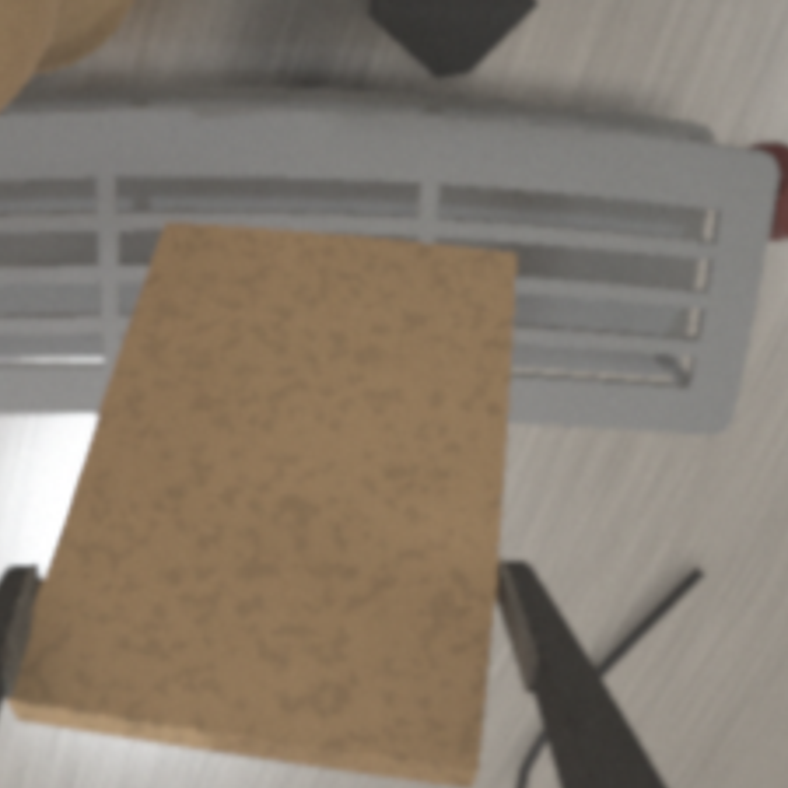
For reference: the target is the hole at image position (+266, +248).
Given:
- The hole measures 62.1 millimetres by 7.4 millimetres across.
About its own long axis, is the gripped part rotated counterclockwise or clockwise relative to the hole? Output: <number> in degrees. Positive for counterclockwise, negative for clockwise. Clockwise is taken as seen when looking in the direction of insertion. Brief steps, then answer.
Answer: Across its tip, its midline runs from (168, 234) to (514, 266)
Matched to the hole, that would run from (167, 230) to (513, 270)
So it's rolled about 2° counterclockwise
So: 2
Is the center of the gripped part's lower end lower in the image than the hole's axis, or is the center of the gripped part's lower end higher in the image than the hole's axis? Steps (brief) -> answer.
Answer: Tip at (338, 247), hole at (266, 248)
Gap along the axis ≈ 36.3 mm
Pushed straight in, it lands at (327, 204)
Its miss has a component of 45.2 px toward the top of the picture
Scale that way ≈ 4.64 px/mm
Offset = 45.2 / 4.64 = 9.7 mm
So: Higher
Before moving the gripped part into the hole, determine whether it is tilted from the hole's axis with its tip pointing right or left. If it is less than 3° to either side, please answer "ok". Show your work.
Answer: Tip at (338, 247)
50 mm back along its center line: (293, 471)
If it were straight, that would be at (363, 340)
The difference has a component of 62.4 px left
At about 7.17 px/mm, that's 62.4 / 7.17 = 8.7 mm
Its tail end leans asin(8.7 / 50) = 10° that way, so its tip points right
So: Right
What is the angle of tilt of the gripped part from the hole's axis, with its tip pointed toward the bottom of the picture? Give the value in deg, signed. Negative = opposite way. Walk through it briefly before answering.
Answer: Tip at (338, 247)
50 mm back along its center line: (293, 471)
If it were straight, that would be at (363, 340)
The difference has a component of 149.5 px toward the bottom of the picture
At about 6.59 px/mm, that's 149.5 / 6.59 = 22.7 mm
Its tail end leans asin(22.7 / 50) = 27° that way, so its tip points toward the top of the picture
So: -27
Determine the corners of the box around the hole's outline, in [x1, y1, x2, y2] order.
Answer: [116, 230, 416, 270]
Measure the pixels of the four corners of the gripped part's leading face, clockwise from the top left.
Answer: (166, 221), (516, 252), (512, 280), (170, 248)
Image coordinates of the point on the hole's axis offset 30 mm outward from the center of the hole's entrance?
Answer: (267, 289)
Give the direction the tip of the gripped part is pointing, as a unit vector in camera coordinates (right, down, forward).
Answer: [0.19, -0.86, 0.47]
